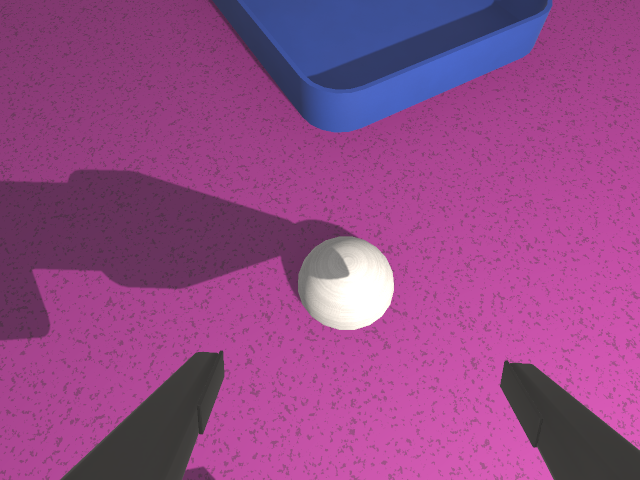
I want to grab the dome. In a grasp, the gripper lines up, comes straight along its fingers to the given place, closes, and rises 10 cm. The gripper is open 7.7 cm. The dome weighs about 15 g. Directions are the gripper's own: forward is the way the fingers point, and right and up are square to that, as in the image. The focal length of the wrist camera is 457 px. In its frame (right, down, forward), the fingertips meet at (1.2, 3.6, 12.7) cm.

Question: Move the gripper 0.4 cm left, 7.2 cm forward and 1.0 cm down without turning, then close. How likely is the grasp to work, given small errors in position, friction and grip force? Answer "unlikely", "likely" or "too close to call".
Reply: unlikely
